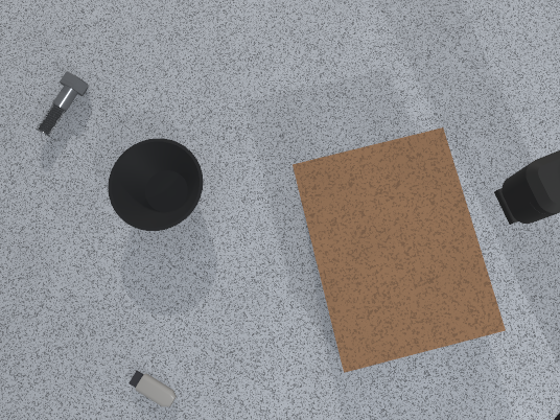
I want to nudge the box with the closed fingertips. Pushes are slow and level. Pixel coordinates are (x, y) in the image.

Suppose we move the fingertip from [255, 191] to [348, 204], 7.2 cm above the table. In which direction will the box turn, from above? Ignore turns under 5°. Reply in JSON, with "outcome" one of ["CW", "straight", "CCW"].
{"outcome": "CW"}
